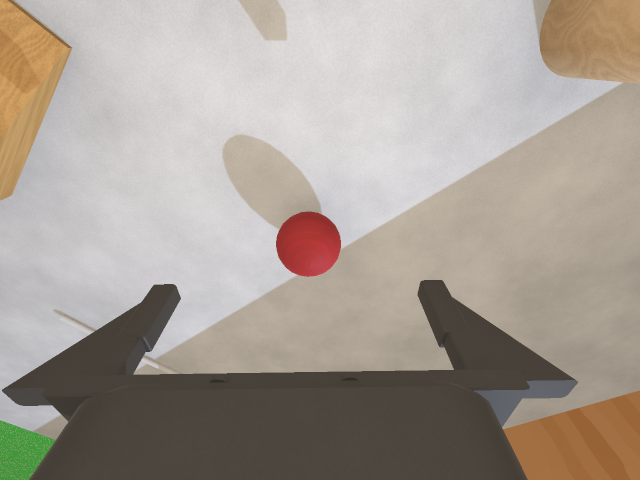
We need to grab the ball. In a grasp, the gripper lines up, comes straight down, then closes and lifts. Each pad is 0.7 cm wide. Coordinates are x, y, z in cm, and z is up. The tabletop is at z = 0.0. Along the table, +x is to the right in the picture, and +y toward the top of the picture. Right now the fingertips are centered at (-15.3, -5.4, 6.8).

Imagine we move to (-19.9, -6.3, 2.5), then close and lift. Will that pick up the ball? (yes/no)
no

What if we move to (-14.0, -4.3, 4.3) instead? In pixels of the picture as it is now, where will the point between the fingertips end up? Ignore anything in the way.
(326, 237)

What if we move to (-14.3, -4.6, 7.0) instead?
(322, 278)

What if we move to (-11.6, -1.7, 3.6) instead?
(378, 183)
